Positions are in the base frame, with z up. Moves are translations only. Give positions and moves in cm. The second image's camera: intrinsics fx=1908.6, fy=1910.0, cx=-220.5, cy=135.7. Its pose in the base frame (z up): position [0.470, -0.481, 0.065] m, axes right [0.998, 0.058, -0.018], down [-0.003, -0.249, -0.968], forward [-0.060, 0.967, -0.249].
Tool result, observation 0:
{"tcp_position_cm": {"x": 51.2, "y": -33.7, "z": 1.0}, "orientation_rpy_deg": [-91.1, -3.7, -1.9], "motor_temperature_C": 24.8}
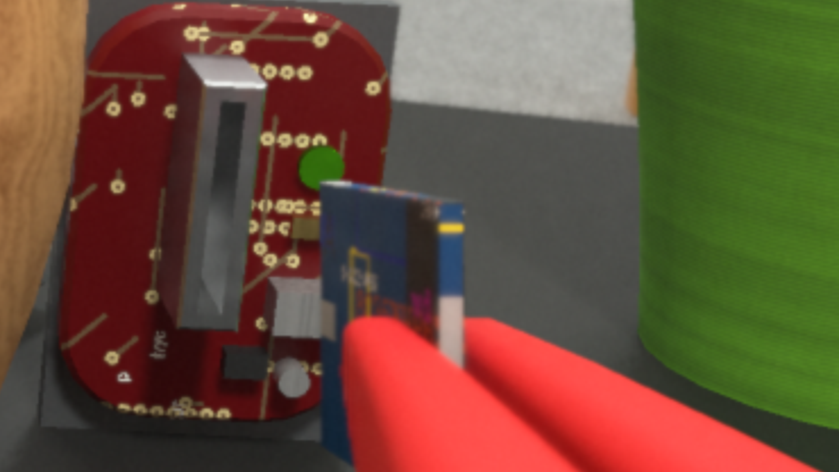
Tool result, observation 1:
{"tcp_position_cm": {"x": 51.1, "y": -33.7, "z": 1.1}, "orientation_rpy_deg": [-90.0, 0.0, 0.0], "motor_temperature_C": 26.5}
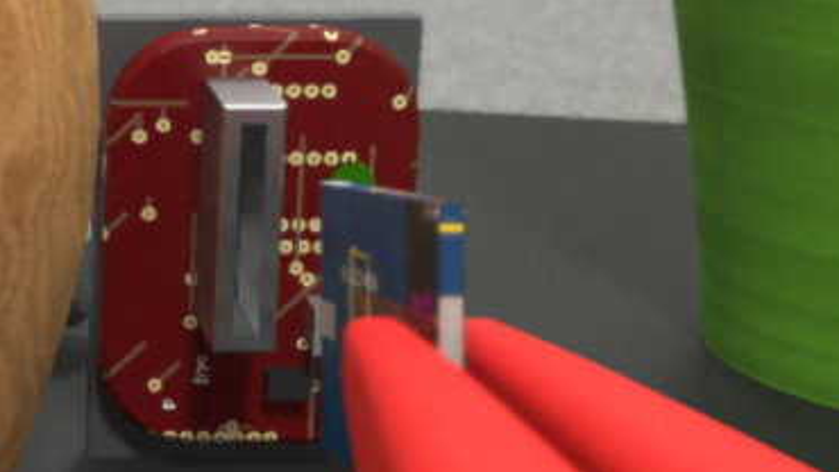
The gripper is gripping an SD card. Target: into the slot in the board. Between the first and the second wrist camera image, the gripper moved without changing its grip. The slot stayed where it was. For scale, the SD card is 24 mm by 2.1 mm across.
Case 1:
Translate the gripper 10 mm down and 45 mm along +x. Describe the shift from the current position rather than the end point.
{"x": 4.5, "y": 0.0, "z": -1.0}
